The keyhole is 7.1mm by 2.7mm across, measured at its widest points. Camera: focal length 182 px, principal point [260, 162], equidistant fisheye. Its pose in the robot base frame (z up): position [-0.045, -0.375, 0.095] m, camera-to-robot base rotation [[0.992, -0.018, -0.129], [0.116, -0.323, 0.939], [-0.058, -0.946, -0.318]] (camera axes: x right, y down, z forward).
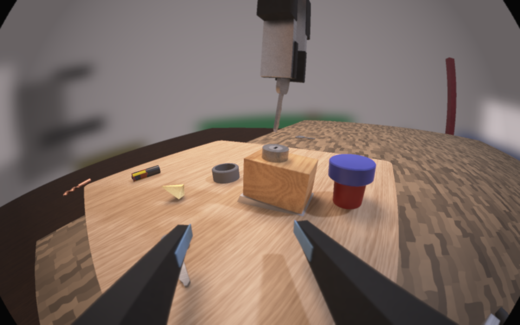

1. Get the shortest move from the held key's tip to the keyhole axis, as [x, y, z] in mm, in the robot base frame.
[1.5, 4.0, 0.0]

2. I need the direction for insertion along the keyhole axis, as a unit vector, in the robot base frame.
[-0.12, 0.05, -0.99]

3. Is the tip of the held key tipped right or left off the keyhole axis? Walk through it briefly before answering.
Tip at [275, 132]
30 mm back along its center line: [281, 98]
If it were straight, that would be at [278, 97]
The difference has a component of 2.9 px right
At about 1.19 px/mm, that's 2.9 / 1.19 = 2.4 mm
Its rear end leans asin(2.4 / 30) = 5° that way, so its tip points left
=> Left

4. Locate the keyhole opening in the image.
[275, 147]

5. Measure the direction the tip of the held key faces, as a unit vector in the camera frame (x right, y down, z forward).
[-0.14, 0.92, 0.37]

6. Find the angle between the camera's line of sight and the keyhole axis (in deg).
73°

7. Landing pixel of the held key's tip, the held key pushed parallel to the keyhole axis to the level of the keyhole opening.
[274, 148]
